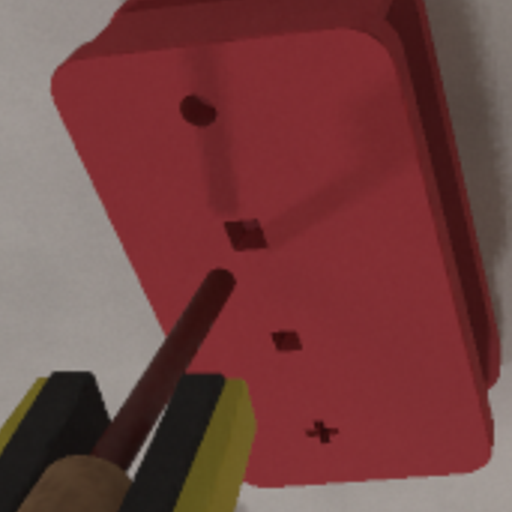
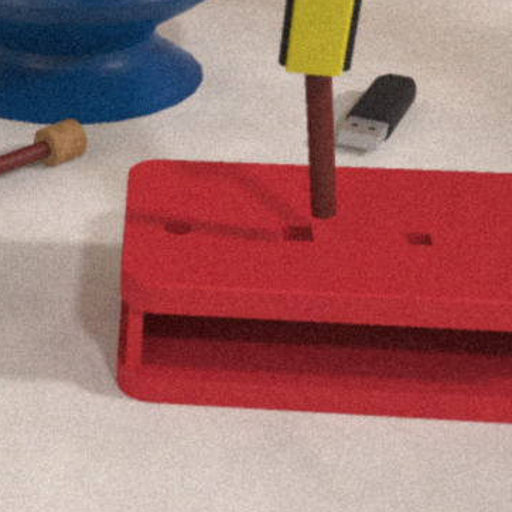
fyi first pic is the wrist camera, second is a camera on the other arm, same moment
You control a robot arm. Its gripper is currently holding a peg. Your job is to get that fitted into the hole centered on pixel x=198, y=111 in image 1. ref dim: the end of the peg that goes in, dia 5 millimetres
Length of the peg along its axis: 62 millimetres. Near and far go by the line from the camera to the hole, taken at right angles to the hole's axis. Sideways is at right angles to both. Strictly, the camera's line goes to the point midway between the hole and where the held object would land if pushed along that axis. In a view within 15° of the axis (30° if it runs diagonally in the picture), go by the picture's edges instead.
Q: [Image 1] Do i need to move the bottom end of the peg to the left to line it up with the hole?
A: yes
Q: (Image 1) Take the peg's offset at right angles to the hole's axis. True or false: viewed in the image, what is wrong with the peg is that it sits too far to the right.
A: True
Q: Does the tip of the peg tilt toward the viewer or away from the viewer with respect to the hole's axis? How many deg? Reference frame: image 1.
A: away, 9.6°
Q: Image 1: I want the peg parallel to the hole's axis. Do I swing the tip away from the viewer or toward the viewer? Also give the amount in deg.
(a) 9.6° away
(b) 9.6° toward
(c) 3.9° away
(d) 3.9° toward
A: b
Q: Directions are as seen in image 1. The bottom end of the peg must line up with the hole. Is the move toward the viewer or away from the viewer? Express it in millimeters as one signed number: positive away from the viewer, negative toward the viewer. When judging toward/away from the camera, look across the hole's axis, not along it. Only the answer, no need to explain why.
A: -24.0
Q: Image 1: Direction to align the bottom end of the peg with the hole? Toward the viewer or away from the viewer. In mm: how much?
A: toward, 24.0 mm
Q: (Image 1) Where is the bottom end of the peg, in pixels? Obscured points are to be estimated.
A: (220, 281)
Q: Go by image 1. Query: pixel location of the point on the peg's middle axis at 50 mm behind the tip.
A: (94, 487)
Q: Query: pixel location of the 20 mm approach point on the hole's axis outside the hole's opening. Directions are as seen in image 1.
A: (150, 180)
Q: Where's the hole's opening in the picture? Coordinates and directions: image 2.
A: (178, 228)
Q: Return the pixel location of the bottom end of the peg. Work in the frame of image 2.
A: (323, 213)
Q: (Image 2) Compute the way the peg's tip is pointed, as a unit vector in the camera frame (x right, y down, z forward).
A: [0.16, 0.86, 0.49]
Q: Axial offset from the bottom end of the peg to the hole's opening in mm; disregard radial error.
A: 6.9 mm
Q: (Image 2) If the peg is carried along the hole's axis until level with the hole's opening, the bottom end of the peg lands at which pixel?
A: (319, 243)
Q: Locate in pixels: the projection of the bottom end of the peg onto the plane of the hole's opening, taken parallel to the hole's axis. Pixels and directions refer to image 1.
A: (233, 256)
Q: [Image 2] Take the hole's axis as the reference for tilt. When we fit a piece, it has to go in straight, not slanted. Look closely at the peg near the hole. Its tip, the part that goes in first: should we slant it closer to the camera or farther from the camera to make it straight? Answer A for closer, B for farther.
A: B
